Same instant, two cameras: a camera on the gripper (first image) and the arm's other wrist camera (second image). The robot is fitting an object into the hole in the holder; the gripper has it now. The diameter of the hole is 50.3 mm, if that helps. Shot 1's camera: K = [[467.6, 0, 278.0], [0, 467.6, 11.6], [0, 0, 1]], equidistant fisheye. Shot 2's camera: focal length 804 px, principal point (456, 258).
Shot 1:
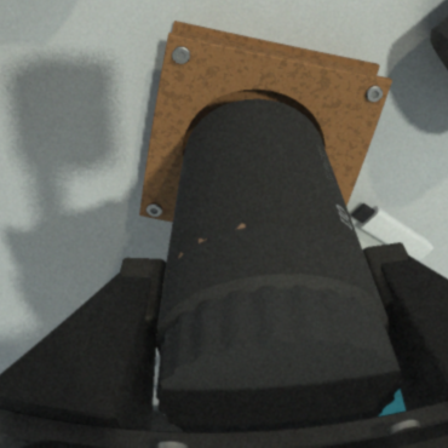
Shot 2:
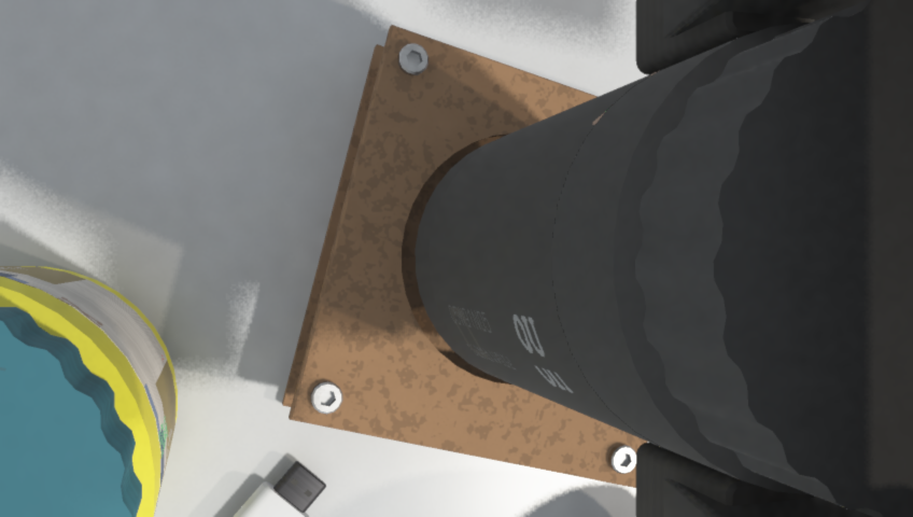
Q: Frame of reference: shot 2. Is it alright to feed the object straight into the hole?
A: Yes. It's lined up and straight, so push it straight in.
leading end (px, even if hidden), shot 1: (254, 159)
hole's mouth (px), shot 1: (254, 154)
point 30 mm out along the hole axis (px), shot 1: (259, 206)
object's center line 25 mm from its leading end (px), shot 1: (258, 202)
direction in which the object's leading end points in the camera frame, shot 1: [-0.09, -0.23, 0.97]
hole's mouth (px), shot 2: (524, 258)
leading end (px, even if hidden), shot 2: (531, 258)
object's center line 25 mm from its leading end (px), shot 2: (588, 258)
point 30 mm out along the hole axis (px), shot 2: (591, 258)
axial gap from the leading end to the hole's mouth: 3.4 mm
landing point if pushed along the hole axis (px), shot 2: (524, 258)
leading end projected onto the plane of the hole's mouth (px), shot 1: (253, 154)
